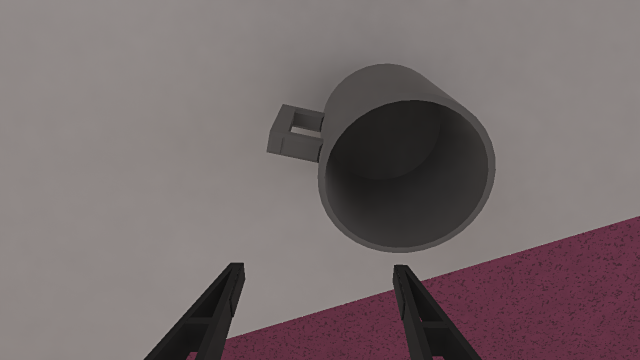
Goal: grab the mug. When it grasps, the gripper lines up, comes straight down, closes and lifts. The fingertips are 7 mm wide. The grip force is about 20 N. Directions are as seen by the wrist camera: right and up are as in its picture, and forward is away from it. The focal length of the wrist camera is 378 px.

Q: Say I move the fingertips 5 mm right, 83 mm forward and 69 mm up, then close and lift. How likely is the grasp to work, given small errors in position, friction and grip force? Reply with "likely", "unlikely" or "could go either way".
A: could go either way

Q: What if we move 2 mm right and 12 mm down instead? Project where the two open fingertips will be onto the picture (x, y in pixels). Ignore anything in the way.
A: (249, 307) and (397, 309)

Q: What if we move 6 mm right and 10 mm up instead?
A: (262, 237) and (411, 239)

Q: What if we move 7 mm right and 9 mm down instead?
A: (265, 298) and (414, 300)

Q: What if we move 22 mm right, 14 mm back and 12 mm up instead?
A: (314, 240) and (483, 242)
